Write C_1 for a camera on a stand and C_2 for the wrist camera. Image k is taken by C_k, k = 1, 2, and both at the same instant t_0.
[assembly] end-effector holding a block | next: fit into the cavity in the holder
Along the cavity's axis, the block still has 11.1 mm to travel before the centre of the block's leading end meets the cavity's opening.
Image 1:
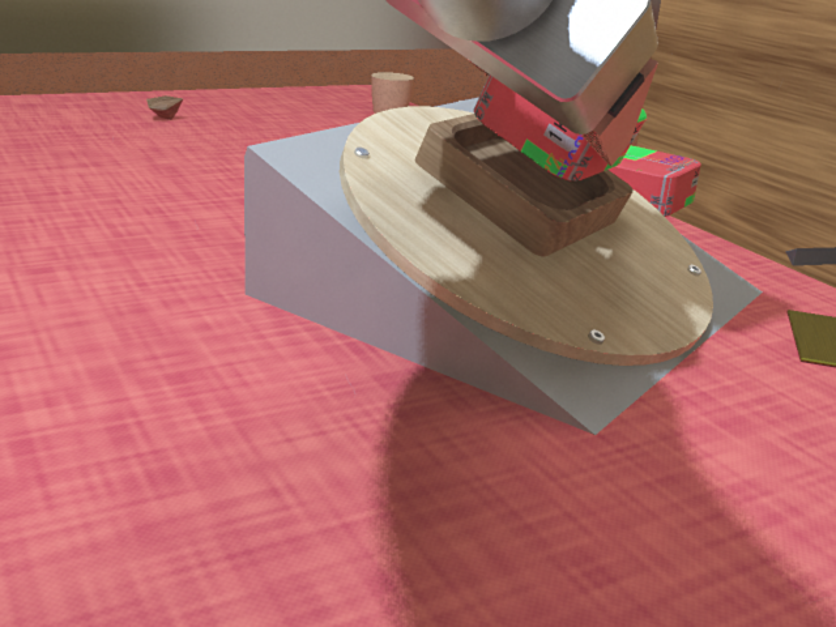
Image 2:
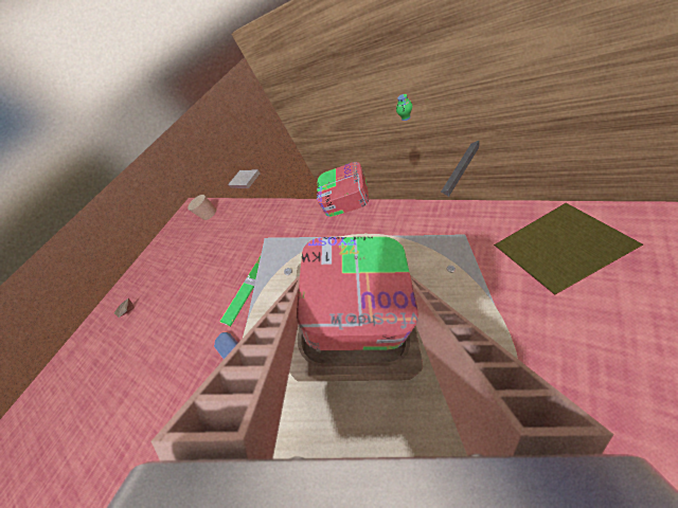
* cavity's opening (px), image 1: (535, 158)
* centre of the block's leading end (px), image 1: (547, 137)
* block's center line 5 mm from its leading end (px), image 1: (552, 127)
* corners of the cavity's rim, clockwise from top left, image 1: (444, 130), (518, 112), (620, 184), (554, 212)
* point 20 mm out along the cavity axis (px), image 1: (554, 120)
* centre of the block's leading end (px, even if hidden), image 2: (353, 300)
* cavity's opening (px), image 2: (352, 309)
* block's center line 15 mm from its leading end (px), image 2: (354, 288)
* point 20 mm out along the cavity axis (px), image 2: (353, 295)
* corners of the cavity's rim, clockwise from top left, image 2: (306, 268), (394, 267), (410, 361), (298, 363)
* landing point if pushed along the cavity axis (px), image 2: (352, 307)
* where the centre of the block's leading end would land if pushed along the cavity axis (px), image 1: (536, 158)
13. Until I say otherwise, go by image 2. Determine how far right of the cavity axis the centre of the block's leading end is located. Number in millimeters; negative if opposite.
0.1
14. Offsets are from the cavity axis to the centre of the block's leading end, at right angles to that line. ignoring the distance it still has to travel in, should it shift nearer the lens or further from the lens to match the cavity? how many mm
nearer the lens, 1.2 mm
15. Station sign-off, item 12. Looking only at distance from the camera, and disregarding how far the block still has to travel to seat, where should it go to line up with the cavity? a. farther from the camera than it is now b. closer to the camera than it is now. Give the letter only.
b
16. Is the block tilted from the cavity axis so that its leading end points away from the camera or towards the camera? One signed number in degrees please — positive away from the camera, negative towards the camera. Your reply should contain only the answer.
0
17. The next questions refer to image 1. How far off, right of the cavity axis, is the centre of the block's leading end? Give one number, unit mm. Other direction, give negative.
0.7
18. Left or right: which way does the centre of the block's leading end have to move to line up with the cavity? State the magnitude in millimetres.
0.7 mm left
